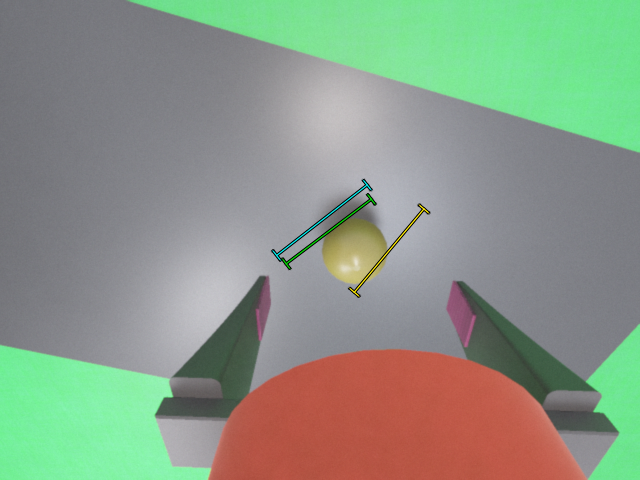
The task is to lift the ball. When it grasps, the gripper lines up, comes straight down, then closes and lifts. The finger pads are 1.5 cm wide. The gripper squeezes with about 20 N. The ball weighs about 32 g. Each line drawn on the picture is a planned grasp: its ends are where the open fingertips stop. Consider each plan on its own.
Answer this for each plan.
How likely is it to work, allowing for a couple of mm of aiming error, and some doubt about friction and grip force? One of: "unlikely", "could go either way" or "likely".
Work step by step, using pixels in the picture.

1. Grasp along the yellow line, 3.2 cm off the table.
Open fingertips: [354, 292] and [423, 208]
Way in: clear.
The fingers overlap it by 1.3 cm from their tips.
They meet a corner or a slope.
That's too steep for friction to hold.
Answer: unlikely

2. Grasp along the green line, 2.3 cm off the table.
Open fingertips: [286, 263] and [371, 199]
Way in: clear.
The fingers overlap it by 1.7 cm from their tips.
They meet a corner or a slope.
That's too steep for friction to hold.
Answer: unlikely
